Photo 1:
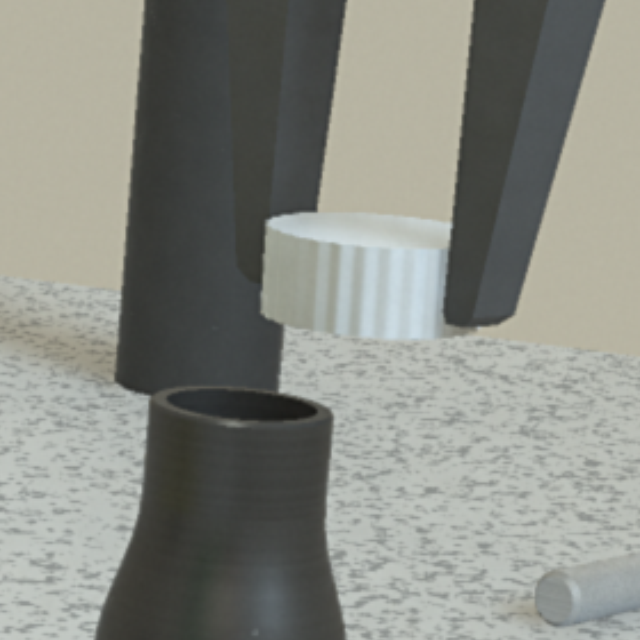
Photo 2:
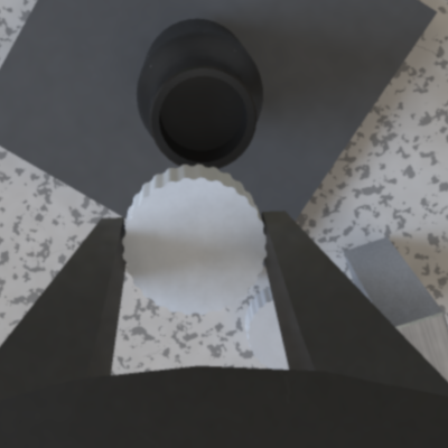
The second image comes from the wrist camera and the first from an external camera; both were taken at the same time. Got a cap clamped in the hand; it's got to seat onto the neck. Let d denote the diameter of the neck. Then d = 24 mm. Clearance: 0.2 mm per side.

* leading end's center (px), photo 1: [371, 318]
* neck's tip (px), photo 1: [242, 404]
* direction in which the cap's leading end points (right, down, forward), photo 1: [-0.08, 0.97, 0.22]
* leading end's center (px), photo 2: [192, 230]
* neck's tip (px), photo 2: [203, 119]
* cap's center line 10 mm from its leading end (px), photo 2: [194, 244]
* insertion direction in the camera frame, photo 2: [0.03, -0.25, 0.97]
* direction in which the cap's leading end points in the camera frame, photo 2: [0.02, -0.23, 0.97]
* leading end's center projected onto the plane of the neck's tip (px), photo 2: [192, 215]
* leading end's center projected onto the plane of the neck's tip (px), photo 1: [364, 392]
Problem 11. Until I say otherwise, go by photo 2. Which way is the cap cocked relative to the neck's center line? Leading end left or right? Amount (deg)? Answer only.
left, 1°
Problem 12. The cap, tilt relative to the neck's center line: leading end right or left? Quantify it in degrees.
left, 1°
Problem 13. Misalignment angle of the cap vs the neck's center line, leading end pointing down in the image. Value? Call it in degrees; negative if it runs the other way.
1
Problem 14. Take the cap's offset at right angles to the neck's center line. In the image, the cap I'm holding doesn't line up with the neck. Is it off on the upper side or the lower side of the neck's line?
lower
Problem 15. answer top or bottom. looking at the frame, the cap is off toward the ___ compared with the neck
bottom
